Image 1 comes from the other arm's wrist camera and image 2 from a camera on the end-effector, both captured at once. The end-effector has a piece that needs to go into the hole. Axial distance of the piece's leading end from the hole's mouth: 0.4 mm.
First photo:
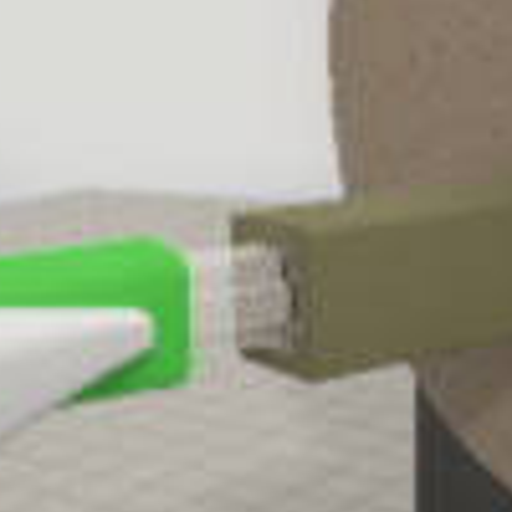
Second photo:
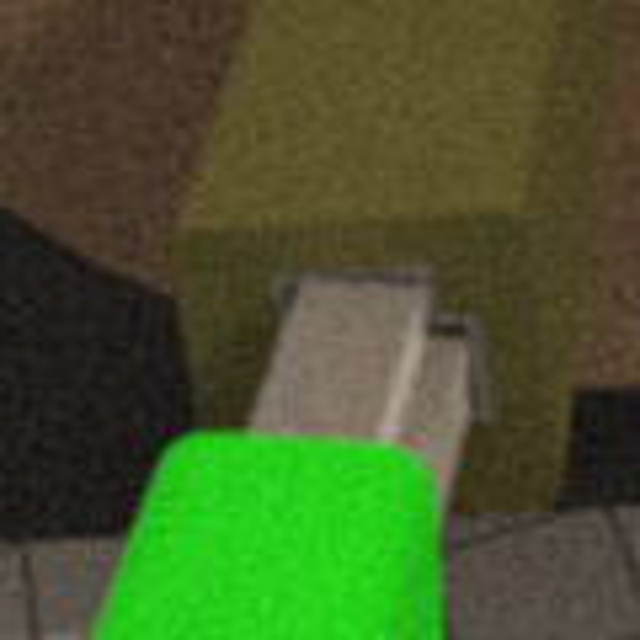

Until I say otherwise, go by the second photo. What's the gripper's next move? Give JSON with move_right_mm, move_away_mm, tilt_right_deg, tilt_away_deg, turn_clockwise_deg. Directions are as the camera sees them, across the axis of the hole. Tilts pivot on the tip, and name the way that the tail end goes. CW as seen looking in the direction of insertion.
{"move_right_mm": 0.0, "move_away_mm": 0.7, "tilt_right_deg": 3, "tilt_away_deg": -1, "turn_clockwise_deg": -5}
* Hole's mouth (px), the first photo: (271, 297)
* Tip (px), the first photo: (270, 292)
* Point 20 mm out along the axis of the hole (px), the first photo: (138, 321)
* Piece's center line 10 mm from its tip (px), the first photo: (202, 303)
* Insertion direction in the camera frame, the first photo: [0.85, -0.23, 0.47]
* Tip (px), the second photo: (368, 367)
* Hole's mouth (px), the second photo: (366, 373)
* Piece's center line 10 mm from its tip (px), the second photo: (328, 497)
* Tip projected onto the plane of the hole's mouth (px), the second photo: (369, 363)
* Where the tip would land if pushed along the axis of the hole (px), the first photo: (272, 292)
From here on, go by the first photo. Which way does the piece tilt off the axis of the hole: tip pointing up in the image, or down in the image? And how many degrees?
Down, 1°
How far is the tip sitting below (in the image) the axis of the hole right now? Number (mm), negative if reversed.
-0.6
